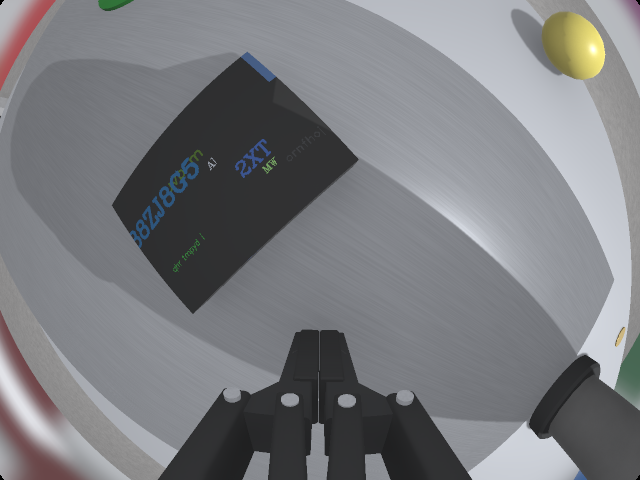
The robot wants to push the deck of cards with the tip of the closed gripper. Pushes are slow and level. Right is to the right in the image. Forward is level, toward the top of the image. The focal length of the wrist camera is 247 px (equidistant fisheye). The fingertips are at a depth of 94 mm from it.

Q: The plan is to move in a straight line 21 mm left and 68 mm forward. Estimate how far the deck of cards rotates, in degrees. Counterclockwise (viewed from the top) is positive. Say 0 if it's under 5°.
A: 25

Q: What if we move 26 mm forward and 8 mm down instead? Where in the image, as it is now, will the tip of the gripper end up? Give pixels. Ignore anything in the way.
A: (319, 286)

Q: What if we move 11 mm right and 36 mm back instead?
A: (341, 409)

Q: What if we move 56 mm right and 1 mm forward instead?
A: (445, 342)
